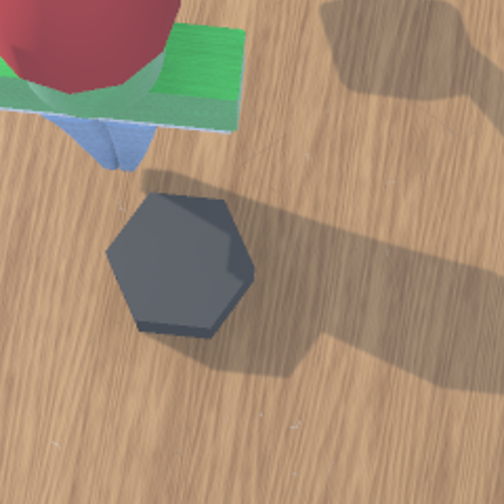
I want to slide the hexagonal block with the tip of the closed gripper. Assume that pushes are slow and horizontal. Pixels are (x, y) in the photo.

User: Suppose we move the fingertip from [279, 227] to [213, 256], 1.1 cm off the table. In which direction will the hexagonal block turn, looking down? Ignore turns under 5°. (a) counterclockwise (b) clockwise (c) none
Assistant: c

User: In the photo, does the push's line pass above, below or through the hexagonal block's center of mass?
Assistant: Through it

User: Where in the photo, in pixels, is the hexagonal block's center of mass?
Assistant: [181, 266]
